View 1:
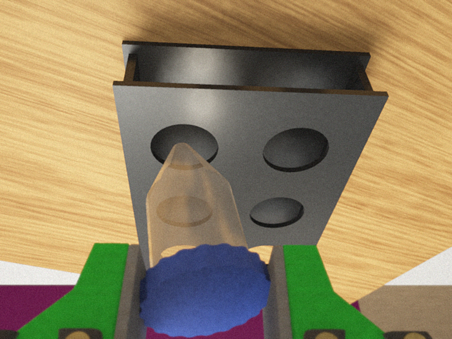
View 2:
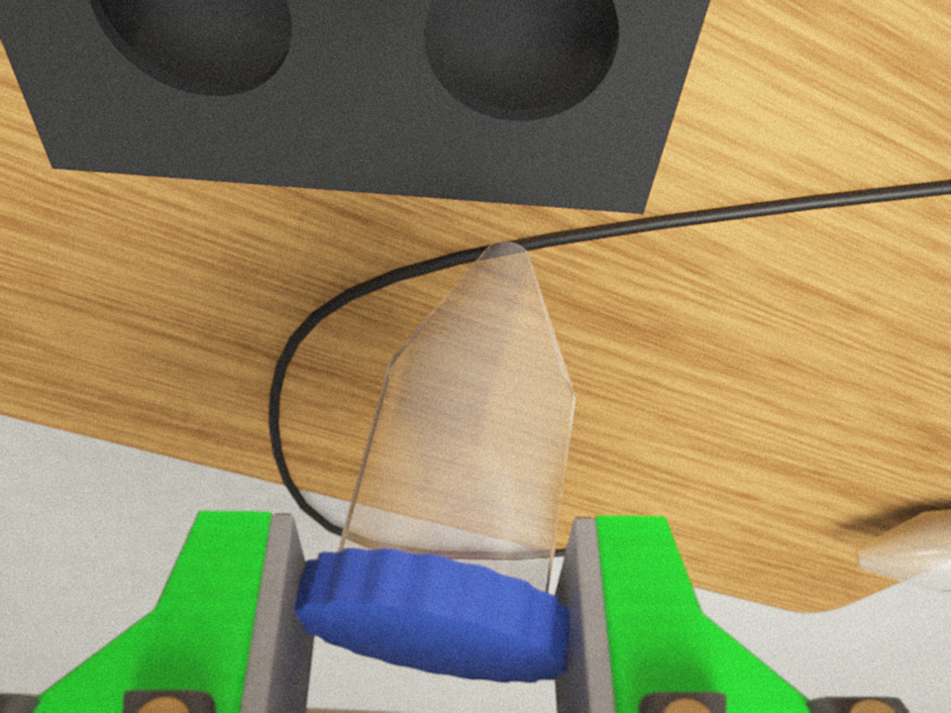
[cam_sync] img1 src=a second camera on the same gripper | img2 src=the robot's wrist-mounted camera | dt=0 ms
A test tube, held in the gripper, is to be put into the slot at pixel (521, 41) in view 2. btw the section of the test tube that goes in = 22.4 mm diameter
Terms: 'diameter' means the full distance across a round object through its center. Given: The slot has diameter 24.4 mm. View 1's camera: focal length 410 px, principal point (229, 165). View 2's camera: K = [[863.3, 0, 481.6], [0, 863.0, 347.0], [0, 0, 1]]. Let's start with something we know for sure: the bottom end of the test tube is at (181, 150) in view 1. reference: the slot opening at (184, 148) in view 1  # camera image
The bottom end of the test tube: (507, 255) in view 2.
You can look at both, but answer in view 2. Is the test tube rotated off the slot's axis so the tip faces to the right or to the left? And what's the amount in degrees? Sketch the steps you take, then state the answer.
Tip at (507, 255)
30 mm back along its center line: (464, 465)
If it were straight, that would be at (506, 455)
The difference has a component of 43.0 px to the left
At about 9.08 px/mm, that's 43.0 / 9.08 = 4.7 mm
Its back end leans asin(4.7 / 30) = 9° that way, so its tip points to the right
=> 9° right

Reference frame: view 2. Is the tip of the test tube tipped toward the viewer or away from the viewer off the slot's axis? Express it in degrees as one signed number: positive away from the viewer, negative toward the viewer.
-6

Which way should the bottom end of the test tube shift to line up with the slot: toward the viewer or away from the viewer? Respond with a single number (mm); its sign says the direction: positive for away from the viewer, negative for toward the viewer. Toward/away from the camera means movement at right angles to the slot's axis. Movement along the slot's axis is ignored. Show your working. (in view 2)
View 2: tip at (507, 255), slot at (521, 41)
View 1: tip at (181, 150), slot at (184, 148)
Let g be the gap along the axis, d the offset away from view 2's camera, and s the offset to the right in view 2
s ≈ -1.8 mm
In view 2 it looks 26.1 mm out along the axis: 0.54 g + 0.84 d + 0.01 s = 26.1
In view 1 it looks 0.5 mm out along the axis: 0.73 g - 0.67 d + 0.1 s = 0.5
Solving: g = 18.5 mm, d = 19.2 mm
=> -19.2

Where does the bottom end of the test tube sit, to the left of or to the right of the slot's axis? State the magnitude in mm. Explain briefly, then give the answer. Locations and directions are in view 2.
Tip at (507, 255), slot at (521, 41)
Gap along the axis ≈ 18.5 mm
Pushed straight in, it lands at (508, 161)
Its miss has a component of 13.2 px to the left
Scale that way ≈ 7.47 px/mm
Offset = 13.2 / 7.47 = 1.8 mm
=> 1.8 mm left
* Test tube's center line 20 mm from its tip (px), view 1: (189, 199)
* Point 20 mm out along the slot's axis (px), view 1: (182, 193)
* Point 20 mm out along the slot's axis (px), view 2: (522, 144)
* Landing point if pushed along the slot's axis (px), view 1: (183, 108)

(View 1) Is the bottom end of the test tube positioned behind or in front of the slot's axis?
In front

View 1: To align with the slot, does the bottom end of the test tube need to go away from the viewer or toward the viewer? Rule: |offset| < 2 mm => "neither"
Away
